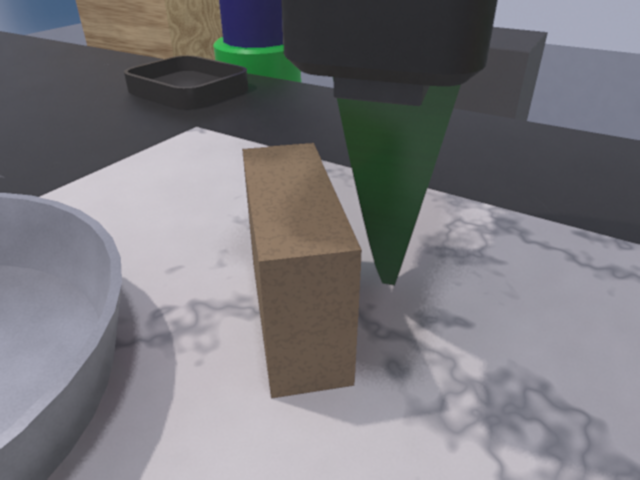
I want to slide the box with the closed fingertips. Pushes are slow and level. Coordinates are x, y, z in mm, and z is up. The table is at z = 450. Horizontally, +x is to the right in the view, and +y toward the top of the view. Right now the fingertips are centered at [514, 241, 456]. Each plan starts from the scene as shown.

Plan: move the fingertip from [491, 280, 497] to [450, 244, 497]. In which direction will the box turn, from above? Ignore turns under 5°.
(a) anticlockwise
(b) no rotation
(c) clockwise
a

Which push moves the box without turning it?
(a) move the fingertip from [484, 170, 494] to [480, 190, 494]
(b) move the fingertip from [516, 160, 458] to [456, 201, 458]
(a)
